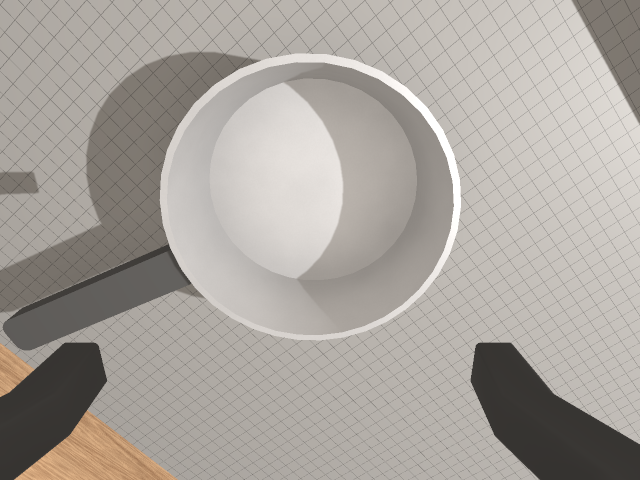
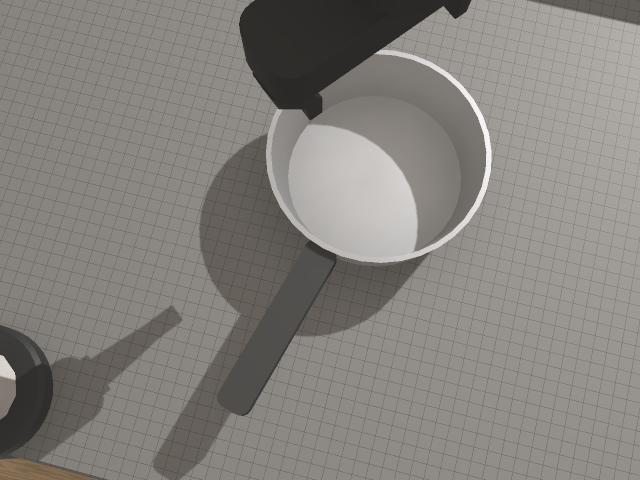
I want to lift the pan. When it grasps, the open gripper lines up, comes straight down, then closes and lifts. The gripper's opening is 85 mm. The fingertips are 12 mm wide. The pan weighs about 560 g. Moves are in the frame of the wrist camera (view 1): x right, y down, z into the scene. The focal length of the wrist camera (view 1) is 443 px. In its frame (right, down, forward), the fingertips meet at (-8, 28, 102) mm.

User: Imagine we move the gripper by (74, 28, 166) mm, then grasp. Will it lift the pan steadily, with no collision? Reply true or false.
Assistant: false

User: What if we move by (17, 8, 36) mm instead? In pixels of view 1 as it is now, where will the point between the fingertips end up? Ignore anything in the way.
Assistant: (350, 355)
